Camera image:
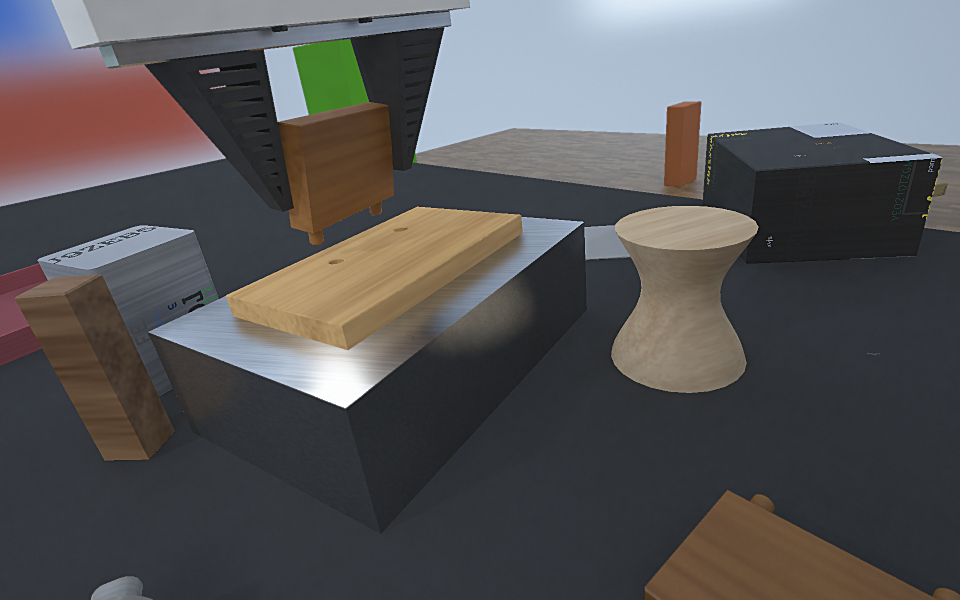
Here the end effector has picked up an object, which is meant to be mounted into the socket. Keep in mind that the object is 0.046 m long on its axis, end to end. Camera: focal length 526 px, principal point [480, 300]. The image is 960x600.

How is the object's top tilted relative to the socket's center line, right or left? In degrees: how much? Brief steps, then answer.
Lower end at [348, 227]
30 mm back along its center line: [341, 154]
If it were straight, that would be at [331, 154]
The difference has a component of 10.2 px right
At about 2.61 px/mm, that's 10.2 / 2.61 = 3.9 mm
Its top leans asin(3.9 / 30) = 7° that way, so its lower end points left
Answer: right, 7 degrees
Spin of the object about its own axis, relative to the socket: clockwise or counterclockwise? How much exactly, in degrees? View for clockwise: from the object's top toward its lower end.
counterclockwise, 7 degrees
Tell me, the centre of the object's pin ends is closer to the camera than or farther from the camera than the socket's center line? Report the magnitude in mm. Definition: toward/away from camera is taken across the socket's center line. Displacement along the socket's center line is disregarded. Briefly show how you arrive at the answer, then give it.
Lower end at [348, 227], socket at [370, 244]
Gap along the axis ≈ 6.8 mm
Pushed straight in, it lands at [352, 242]
Its miss has a component of 5.1 px farther from the camera
Scale that way ≈ 0.73 px/mm
Offset = 5.1 / 0.73 = 7.0 mm
Answer: farther, 7.0 mm
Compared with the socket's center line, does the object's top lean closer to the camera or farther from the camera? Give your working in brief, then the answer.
If it were straight, the object would be seen about 74° from end-on
It's seen about 68° from end-on
Its top leans 74 - 68 = 6° closer to the camera, so its lower end points farther from the camera
Answer: closer
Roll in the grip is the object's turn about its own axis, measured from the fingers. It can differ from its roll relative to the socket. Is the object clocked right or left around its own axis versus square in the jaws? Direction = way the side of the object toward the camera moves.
right
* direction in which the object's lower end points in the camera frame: [-0.04, 0.87, 0.50]
